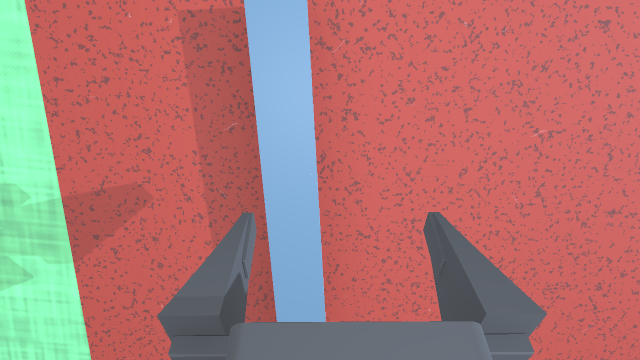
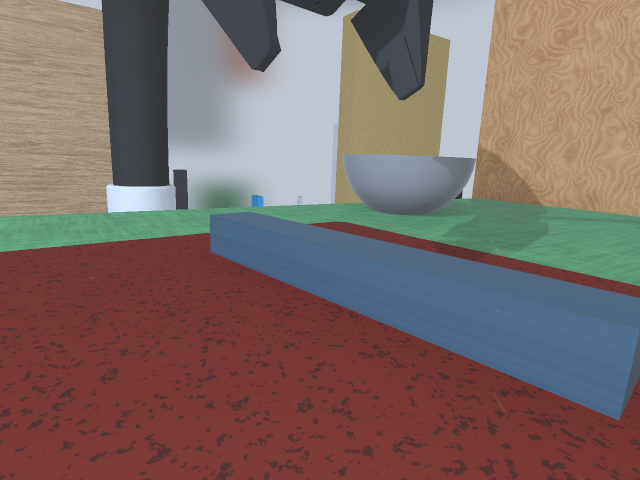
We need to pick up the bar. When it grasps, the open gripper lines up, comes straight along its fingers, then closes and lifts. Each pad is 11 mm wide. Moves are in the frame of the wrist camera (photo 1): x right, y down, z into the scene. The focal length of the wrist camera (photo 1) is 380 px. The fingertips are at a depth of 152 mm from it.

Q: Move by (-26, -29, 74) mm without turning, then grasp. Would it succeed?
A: Yes.

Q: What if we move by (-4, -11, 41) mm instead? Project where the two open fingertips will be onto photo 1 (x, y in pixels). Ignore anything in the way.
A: (261, 190) and (394, 190)

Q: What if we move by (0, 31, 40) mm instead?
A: (268, 274) and (403, 273)
